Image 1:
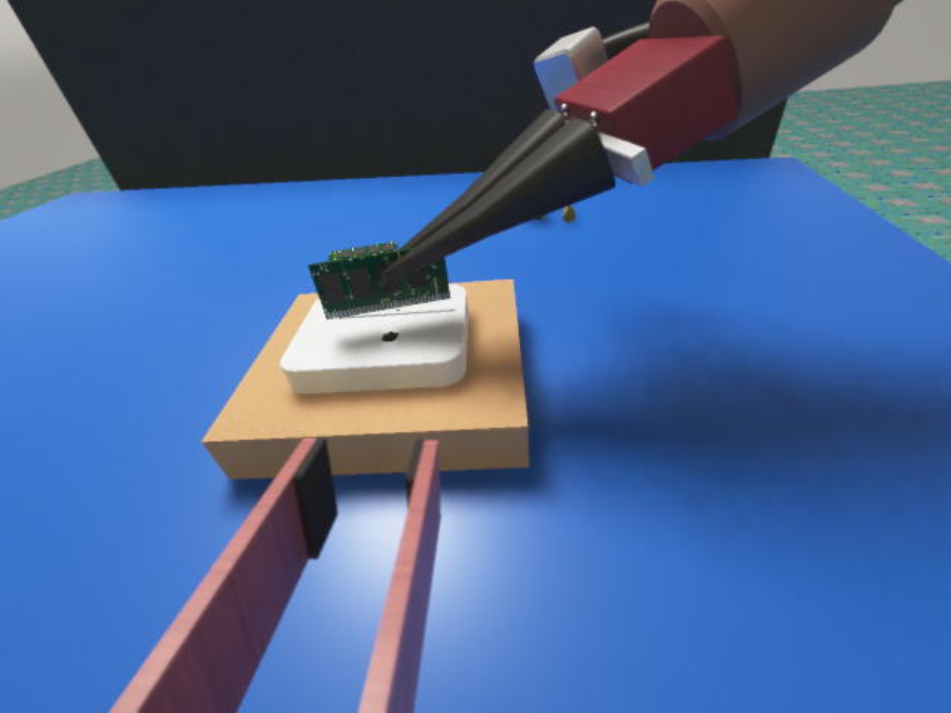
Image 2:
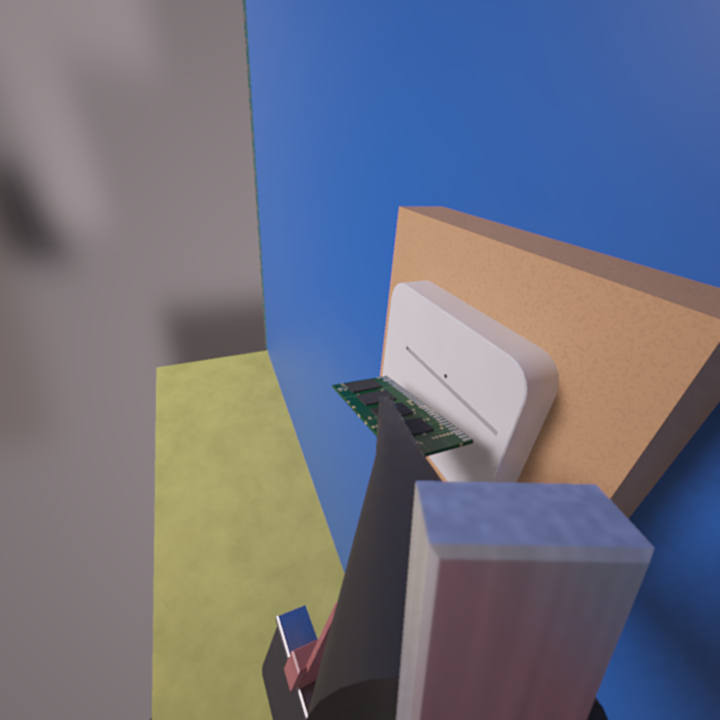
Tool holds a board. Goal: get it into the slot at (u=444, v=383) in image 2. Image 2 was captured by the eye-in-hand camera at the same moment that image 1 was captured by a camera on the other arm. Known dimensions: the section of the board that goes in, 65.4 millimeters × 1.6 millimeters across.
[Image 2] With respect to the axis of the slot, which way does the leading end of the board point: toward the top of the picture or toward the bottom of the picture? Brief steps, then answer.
Leading end at (422, 403)
30 mm back along its center line: (361, 416)
If it were straight, that would be at (360, 418)
The difference has a component of 2.2 px toward the top of the picture
At about 2.47 px/mm, that's 2.2 / 2.47 = 0.9 mm
Its back end leans asin(0.9 / 30) = 2° that way, so its leading end points toward the bottom of the picture
Answer: Down
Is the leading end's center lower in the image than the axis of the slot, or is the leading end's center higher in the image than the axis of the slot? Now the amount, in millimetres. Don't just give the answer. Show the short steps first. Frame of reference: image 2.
Leading end at (422, 403), slot at (444, 383)
Gap along the axis ≈ 9.2 mm
Pushed straight in, it lands at (439, 398)
Its miss has a component of 14.0 px toward the bottom of the picture
Scale that way ≈ 2.27 px/mm
Offset = 14.0 / 2.27 = 6.2 mm
Answer: Lower, 6.2 mm
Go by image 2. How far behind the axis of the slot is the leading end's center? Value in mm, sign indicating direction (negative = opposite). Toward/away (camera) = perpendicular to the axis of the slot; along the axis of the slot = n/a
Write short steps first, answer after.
Image 2: leading end at (422, 403), slot at (444, 383)
Image 1: leading end at (389, 308), slot at (396, 314)
Let g be the gap along the axis, d the offset away from image 2's camera, and s the offset downward in image 2
s ≈ 6.2 mm
In image 2 it looks 11.1 mm out along the axis: 0.83 g + 0.56 d - 0.01 s = 11.1
In image 1 it looks -2.9 mm across the axis (right is positive): -0.89 d + 0.45 s = -2.9
Solving: g = 9.1 mm, d = 6.4 mm
Answer: 6.4
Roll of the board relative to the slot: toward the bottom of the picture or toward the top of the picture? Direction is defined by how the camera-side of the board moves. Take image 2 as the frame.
Up
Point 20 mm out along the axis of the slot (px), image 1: (388, 282)
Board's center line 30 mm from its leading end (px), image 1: (376, 255)
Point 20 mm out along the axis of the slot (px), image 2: (404, 392)
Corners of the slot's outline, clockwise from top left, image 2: (406, 345), (497, 430), (495, 435), (406, 349)
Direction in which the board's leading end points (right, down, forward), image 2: [0.91, -0.13, 0.39]
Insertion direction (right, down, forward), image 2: [0.91, -0.17, 0.37]
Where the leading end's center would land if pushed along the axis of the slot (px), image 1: (393, 323)
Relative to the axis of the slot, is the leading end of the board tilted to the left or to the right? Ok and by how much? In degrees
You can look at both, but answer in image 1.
Left, 1°
